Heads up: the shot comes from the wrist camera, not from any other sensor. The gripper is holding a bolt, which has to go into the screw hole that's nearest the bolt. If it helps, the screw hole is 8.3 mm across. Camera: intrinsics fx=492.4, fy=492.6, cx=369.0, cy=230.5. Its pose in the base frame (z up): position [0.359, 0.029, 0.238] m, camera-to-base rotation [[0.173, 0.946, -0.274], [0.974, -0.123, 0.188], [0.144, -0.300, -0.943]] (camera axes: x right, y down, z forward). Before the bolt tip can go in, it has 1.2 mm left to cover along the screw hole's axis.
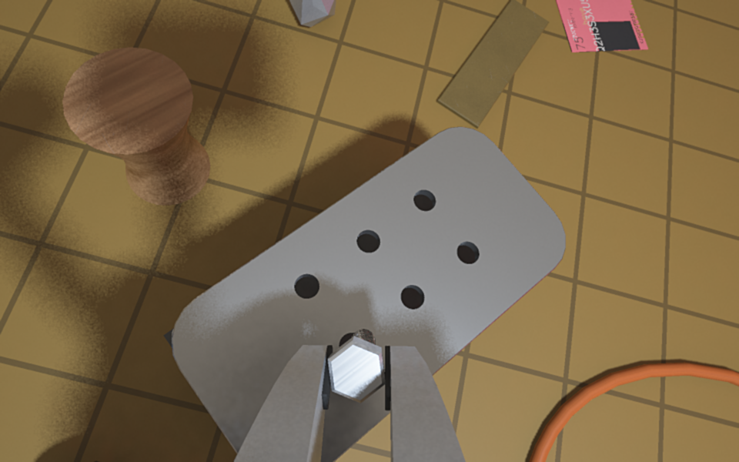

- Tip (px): (363,341)
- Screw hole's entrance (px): (351,345)
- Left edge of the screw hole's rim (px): (338,345)
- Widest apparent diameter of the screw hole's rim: 27 px
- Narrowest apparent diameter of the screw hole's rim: 26 px
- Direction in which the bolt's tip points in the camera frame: [0.02, 0.06, 1.00]
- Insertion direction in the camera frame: [-0.14, 0.30, 0.94]
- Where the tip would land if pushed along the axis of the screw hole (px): (362,341)

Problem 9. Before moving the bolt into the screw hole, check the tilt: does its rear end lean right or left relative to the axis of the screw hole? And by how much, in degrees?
Left, 9 degrees

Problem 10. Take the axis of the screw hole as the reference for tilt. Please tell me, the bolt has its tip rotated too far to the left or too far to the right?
Too far to the right.

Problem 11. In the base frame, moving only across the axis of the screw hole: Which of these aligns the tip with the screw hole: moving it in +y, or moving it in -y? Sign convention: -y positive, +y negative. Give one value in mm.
3.8

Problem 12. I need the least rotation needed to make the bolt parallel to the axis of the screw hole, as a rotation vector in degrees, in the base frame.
[-12, -12, 0]

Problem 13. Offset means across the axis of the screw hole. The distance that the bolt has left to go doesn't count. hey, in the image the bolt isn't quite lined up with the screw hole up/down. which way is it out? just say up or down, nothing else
up

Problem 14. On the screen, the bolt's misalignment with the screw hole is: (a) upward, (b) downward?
(a) upward

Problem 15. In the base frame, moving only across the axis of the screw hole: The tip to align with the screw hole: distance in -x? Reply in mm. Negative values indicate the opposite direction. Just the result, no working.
-0.8

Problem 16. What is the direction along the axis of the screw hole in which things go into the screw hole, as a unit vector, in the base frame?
[0.00, 0.00, -1.00]

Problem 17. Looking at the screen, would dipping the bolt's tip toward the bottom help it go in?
Yes

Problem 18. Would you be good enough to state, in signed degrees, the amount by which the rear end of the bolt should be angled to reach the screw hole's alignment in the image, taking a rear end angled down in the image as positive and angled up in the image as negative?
-14°

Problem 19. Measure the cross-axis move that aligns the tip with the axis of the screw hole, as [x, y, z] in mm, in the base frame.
[0.8, -3.8, 0.0]
